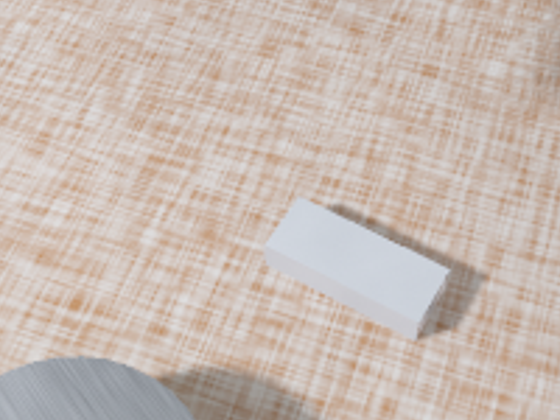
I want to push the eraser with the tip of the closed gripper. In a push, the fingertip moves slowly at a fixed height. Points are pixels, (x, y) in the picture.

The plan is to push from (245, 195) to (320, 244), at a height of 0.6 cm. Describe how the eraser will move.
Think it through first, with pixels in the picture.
In the picture, it goes mostly right.
The center of mass is at (355, 266).
The push's line passes through the center of mass.
Pushing right, through the center of mass, slides it with almost no turn.
Answer: It slides along with almost no turn.
